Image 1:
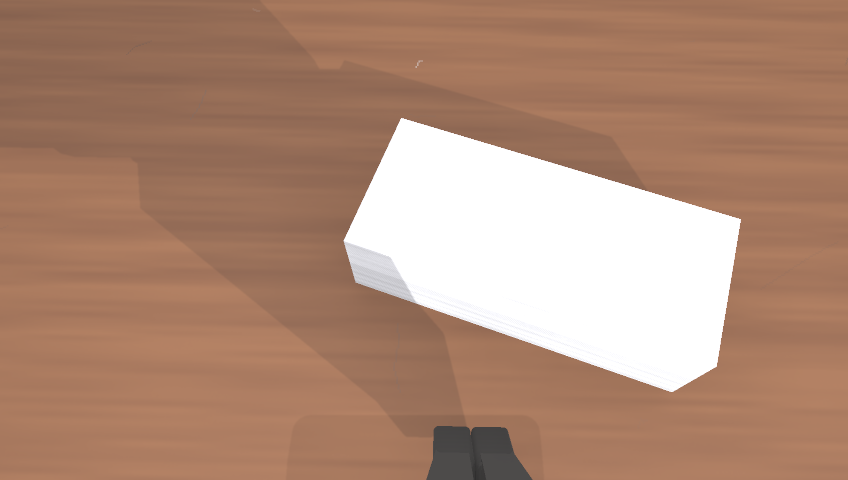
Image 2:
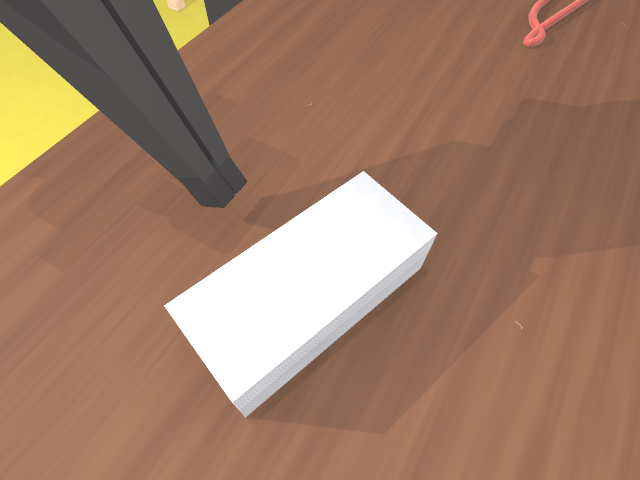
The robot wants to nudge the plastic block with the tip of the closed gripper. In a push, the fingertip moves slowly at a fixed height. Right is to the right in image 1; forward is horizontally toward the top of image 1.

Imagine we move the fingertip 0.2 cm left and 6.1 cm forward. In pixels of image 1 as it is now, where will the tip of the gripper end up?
(457, 238)

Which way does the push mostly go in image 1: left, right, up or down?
up

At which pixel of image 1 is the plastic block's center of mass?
(534, 253)

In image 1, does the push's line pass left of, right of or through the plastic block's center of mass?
Left of it

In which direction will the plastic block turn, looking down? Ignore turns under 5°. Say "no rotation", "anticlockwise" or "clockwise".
clockwise

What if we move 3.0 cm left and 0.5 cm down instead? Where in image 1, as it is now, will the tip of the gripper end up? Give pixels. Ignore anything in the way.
(352, 464)

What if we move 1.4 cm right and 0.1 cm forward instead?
(526, 456)

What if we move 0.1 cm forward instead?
(469, 458)

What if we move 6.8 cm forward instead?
(462, 217)

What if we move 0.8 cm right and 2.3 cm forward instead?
(496, 371)
